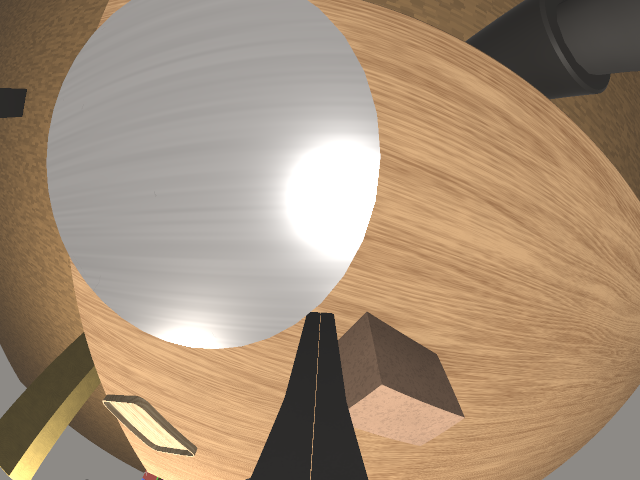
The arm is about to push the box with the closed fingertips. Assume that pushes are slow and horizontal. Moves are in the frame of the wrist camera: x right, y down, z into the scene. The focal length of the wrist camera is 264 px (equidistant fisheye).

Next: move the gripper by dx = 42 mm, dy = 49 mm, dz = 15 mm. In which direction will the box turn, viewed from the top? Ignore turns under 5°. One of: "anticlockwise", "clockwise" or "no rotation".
no rotation

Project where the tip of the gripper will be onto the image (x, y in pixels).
(387, 378)
